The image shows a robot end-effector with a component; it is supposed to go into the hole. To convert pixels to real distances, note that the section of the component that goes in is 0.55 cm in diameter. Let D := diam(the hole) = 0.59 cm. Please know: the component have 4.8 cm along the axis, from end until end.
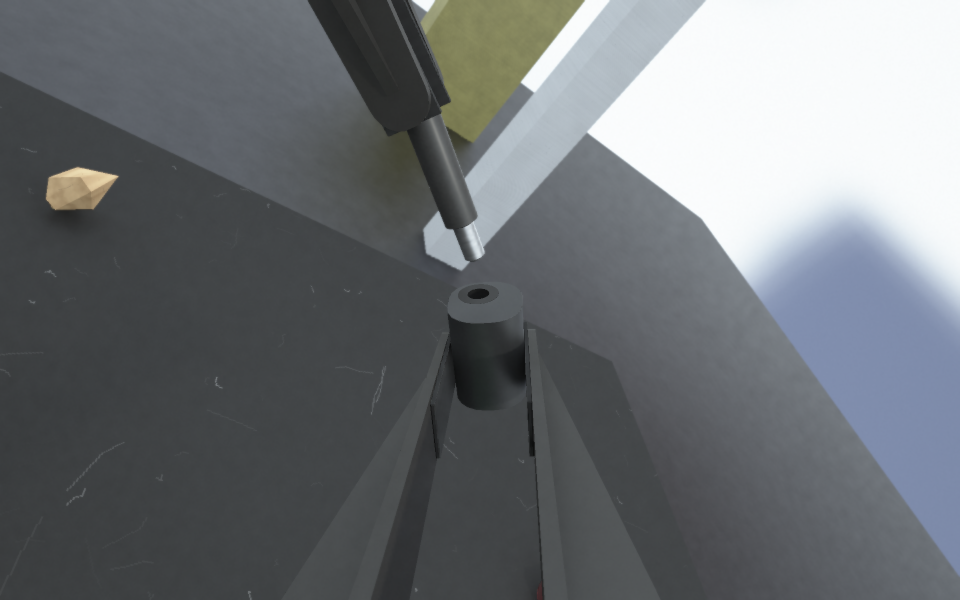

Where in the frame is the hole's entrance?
(478, 293)
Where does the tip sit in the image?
(475, 258)
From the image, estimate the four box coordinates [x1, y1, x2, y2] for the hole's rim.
[467, 288, 489, 299]
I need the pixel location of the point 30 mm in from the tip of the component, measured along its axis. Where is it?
(434, 149)
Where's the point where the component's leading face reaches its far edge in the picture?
(475, 255)
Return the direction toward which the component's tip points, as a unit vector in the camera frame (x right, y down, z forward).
[0.32, 0.82, 0.47]
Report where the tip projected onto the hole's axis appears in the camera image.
(475, 258)
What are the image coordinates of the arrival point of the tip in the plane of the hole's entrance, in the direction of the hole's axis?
(478, 293)
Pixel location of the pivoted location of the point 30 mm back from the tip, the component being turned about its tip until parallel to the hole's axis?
(465, 142)
